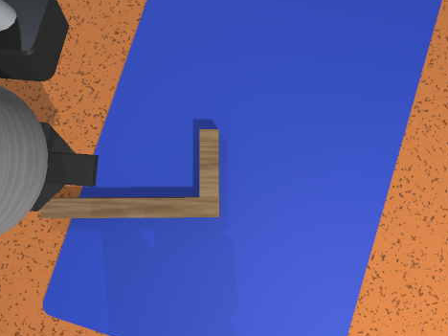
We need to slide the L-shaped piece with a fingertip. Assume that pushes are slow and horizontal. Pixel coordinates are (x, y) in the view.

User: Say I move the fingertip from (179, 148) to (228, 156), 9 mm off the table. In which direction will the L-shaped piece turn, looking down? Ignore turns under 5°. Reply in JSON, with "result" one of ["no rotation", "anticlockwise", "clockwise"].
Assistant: {"result": "clockwise"}

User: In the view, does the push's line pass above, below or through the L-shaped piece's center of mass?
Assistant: Above it
